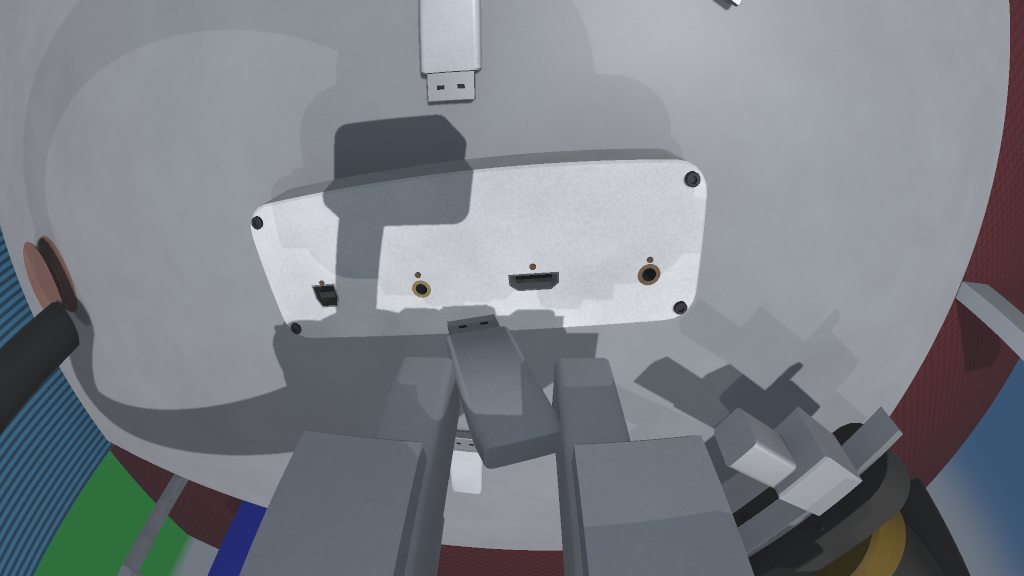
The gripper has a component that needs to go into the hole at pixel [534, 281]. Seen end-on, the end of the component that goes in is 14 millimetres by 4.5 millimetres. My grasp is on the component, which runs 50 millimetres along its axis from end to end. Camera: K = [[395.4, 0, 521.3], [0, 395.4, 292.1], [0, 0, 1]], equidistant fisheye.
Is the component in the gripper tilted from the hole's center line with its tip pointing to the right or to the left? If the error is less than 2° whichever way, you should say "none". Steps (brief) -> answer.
Tip at (471,324)
30 mm back along its center line: (497,388)
If it were straight, that would be at (454,396)
The difference has a component of 42.2 px to the right
At about 4.28 px/mm, that's 42.2 / 4.28 = 9.9 mm
Its back end leans asin(9.9 / 30) = 19° that way, so its tip points to the left
Answer: left
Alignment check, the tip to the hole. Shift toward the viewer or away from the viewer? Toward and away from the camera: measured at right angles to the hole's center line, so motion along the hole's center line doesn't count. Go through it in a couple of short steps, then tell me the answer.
Tip at (471,324), hole at (534,281)
Gap along the axis ≈ 11.4 mm
Pushed straight in, it lands at (475,303)
Its miss has a component of 29.7 px away from the viewer
Scale that way ≈ 2.78 px/mm
Offset = 29.7 / 2.78 = 10.7 mm
Answer: toward
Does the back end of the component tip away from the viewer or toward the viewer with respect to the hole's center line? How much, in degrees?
toward, 5°
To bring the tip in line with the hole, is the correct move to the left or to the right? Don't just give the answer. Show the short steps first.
Tip at (471,324), hole at (534,281)
Gap along the axis ≈ 11.4 mm
Pushed straight in, it lands at (475,303)
Its miss has a component of 54.7 px to the left
Scale that way ≈ 3.21 px/mm
Offset = 54.7 / 3.21 = 17.0 mm
Answer: right
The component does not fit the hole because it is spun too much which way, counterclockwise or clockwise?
clockwise
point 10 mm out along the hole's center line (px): (534,298)
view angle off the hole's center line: 28°
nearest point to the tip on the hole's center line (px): (533,301)
